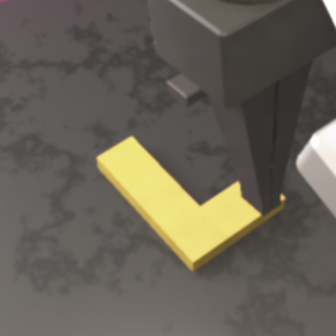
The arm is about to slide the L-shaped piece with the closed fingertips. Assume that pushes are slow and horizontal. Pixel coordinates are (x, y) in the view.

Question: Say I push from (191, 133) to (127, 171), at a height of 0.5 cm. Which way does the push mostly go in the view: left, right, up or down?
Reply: left

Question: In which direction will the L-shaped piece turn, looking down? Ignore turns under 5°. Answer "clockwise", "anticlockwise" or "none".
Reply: anticlockwise
